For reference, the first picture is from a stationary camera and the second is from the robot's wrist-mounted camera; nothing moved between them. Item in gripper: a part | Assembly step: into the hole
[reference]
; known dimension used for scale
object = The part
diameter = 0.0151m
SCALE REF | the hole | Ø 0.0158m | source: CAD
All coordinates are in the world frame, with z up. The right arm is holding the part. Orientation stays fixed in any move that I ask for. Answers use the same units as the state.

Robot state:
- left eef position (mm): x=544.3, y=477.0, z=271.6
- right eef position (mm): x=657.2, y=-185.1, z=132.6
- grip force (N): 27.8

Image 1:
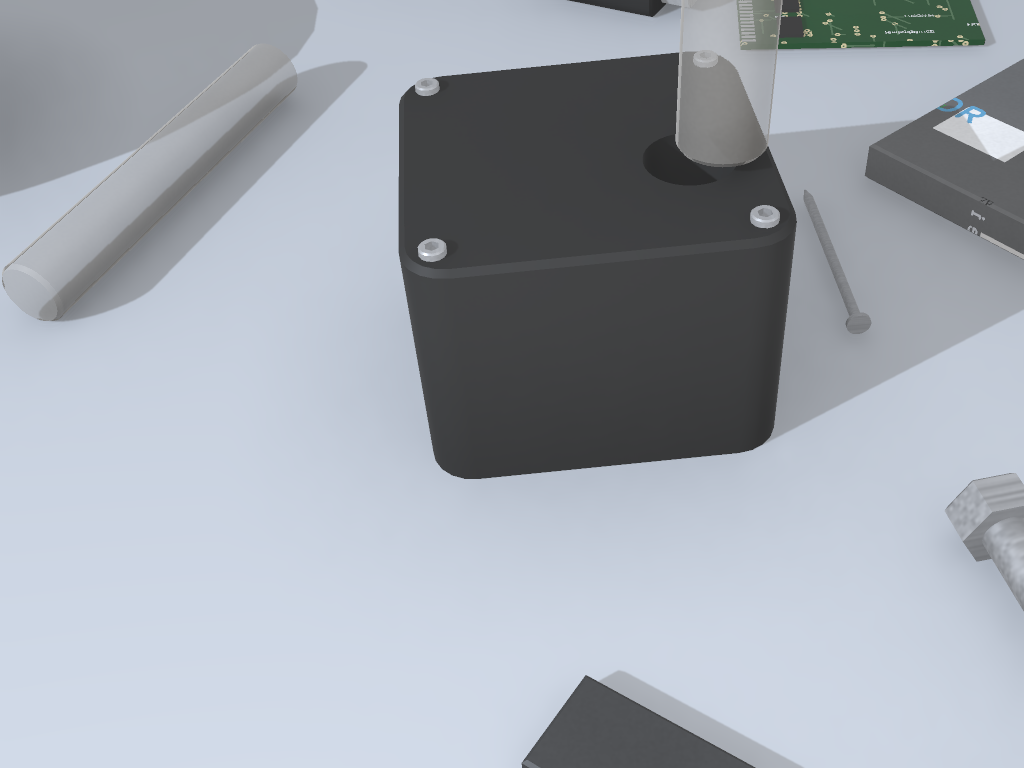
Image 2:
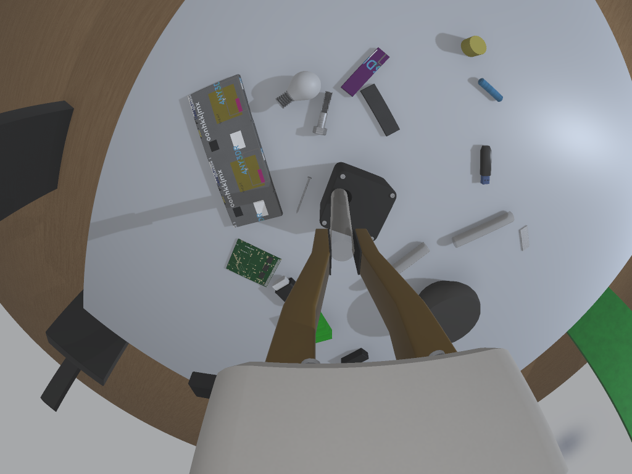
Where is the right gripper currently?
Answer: x=657.2, y=-185.1, z=132.6
